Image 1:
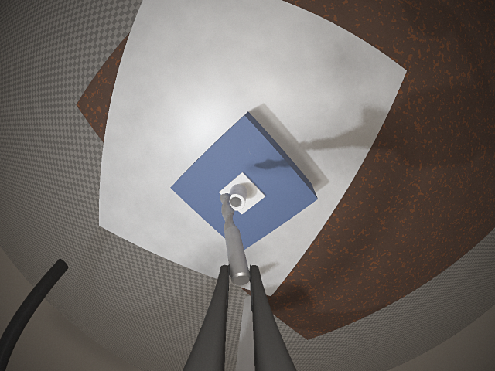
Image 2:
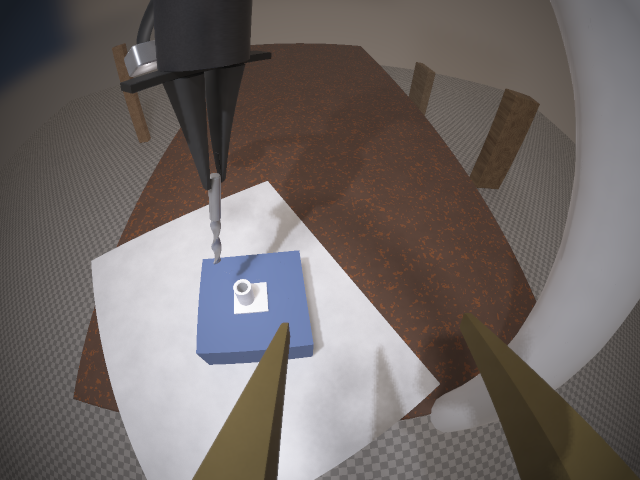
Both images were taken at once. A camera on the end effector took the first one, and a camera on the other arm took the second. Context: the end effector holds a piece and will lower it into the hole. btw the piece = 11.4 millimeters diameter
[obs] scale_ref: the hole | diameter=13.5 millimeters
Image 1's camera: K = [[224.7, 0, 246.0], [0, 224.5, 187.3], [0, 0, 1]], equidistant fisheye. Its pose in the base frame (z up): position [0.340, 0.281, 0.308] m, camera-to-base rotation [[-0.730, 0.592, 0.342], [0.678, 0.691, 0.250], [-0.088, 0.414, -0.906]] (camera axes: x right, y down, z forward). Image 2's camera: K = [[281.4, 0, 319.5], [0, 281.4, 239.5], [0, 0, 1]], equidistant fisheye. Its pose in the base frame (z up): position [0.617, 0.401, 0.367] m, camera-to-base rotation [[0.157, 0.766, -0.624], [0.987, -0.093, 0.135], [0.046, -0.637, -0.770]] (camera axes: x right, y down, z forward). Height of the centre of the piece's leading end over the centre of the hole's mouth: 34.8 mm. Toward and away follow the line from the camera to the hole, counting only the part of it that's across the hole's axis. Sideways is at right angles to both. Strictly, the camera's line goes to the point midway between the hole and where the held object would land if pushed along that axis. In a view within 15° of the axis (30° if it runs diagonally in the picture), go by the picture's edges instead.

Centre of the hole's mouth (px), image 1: (235,202)
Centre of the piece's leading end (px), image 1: (225,195)
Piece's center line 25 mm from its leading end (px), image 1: (227,209)
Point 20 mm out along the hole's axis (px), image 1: (233,211)
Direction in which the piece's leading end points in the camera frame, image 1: [-0.16, -0.43, 0.89]
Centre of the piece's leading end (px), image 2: (217,261)
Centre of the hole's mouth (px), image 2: (242,286)
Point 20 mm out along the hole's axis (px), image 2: (238,277)
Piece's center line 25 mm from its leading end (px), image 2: (216,244)
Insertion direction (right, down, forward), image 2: [-0.05, 0.64, 0.77]
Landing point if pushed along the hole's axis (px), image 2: (224,278)
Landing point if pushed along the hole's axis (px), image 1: (230,181)

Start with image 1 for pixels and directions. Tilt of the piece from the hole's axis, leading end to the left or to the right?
Left

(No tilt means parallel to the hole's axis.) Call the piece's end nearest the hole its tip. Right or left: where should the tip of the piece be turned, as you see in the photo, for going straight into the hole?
right

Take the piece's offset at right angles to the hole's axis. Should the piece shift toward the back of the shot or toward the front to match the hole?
Toward the back

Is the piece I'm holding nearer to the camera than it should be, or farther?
It's nearer than it should be.

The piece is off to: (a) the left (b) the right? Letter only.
a

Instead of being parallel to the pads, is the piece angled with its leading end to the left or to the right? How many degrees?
8° left
